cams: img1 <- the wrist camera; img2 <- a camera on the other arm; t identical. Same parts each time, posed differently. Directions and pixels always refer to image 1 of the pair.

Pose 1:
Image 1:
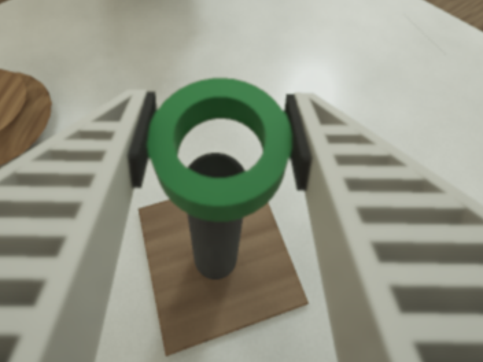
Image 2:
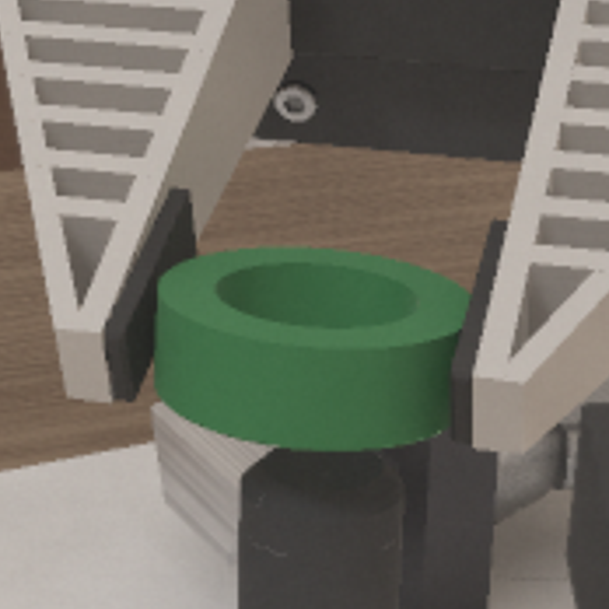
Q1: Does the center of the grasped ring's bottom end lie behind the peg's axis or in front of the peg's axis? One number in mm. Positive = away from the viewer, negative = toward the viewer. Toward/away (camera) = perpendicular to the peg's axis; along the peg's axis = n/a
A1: 1.3
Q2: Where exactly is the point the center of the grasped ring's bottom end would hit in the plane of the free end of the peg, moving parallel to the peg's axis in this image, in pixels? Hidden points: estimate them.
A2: (220, 171)

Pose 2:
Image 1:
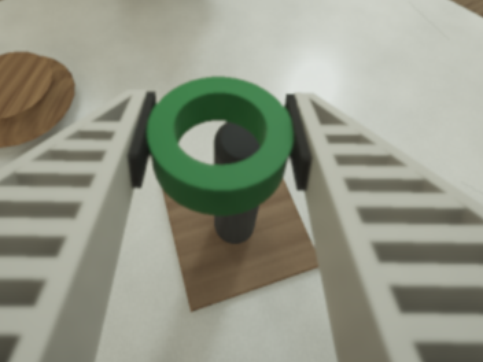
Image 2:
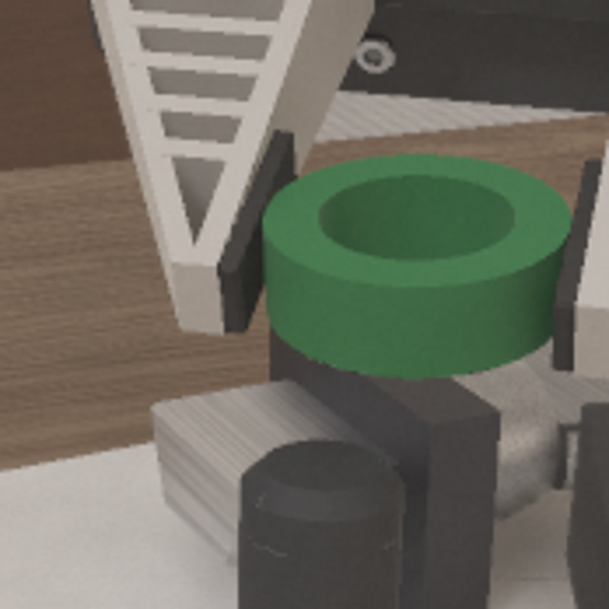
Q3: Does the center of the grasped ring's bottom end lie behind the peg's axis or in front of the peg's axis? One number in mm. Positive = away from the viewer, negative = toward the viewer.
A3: -11.0
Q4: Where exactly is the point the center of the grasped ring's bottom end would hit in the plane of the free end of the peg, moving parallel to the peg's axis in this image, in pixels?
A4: (218, 179)

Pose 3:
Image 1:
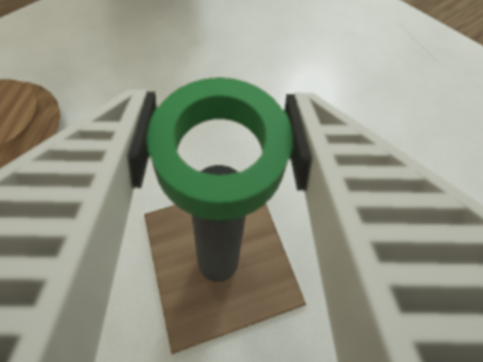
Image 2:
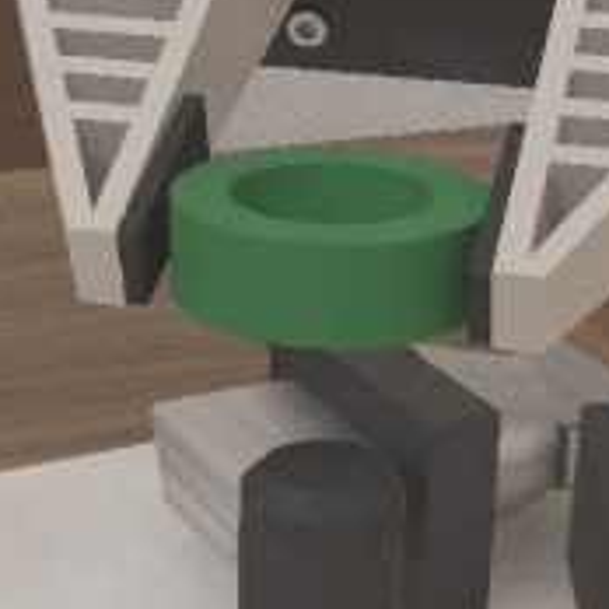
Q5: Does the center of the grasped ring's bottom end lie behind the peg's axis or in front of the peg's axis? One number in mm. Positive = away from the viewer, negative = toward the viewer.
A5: 0.0
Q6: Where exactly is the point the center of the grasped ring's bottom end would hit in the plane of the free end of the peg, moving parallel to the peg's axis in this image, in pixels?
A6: (219, 188)

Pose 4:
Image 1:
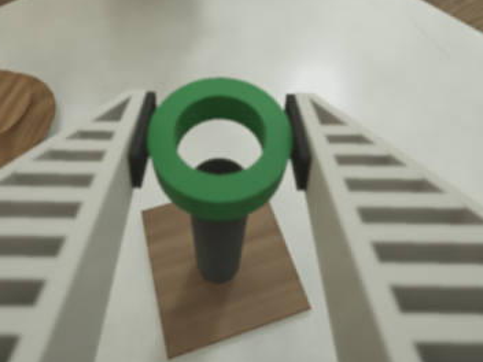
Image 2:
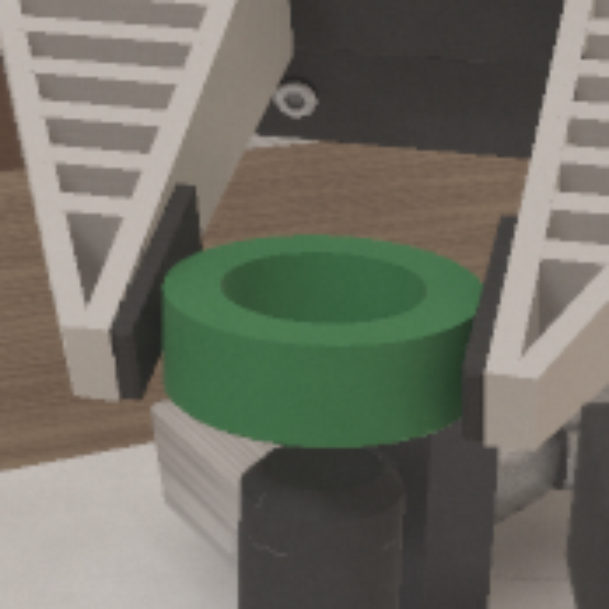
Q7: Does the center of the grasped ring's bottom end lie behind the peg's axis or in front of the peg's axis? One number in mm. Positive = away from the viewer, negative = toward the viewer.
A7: 2.2
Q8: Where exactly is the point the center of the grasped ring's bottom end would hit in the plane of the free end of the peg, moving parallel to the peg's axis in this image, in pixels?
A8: (219, 174)
